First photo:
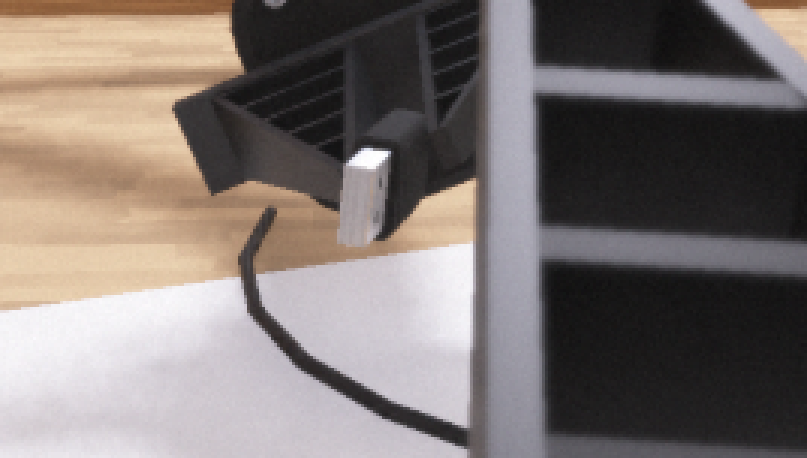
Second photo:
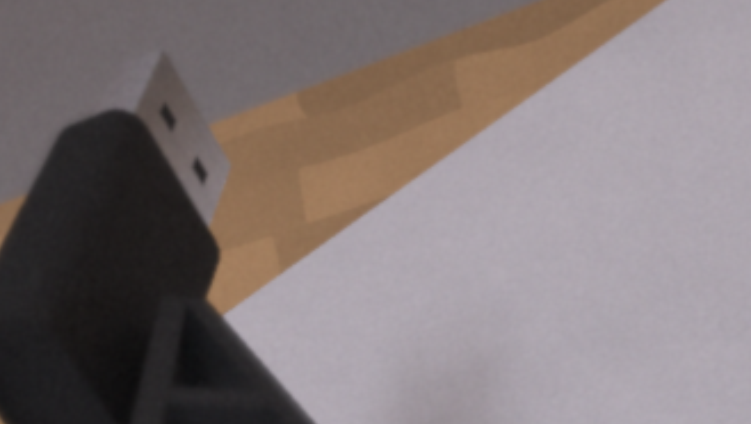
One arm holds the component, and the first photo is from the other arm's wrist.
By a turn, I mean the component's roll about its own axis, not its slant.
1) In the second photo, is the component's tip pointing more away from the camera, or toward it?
Away

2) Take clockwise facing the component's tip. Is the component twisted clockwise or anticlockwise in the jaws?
Clockwise
